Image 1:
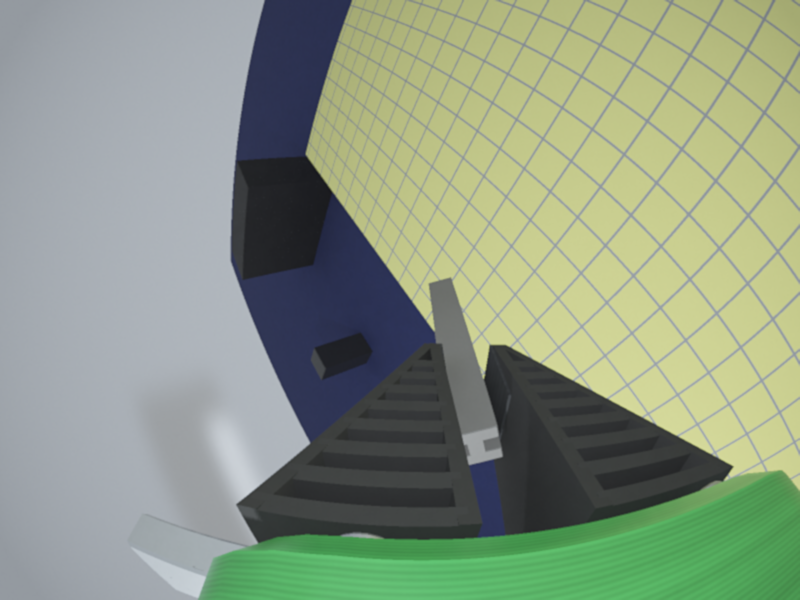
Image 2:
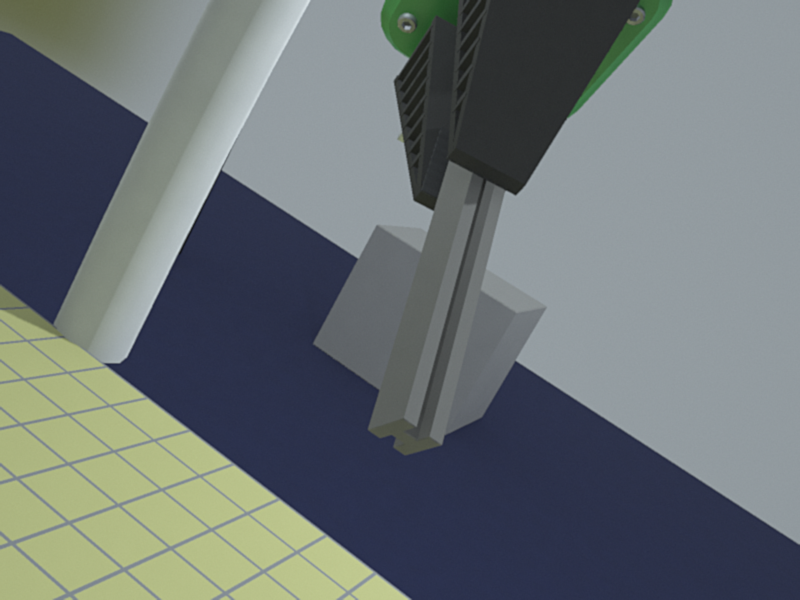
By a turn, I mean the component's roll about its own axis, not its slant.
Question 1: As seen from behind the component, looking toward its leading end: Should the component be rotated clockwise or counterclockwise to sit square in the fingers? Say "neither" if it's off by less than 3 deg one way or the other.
clockwise
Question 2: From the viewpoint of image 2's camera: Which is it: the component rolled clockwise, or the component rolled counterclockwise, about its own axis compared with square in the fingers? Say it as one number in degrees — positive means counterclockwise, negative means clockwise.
-18
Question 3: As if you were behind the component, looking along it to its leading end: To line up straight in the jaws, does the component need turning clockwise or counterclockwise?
clockwise
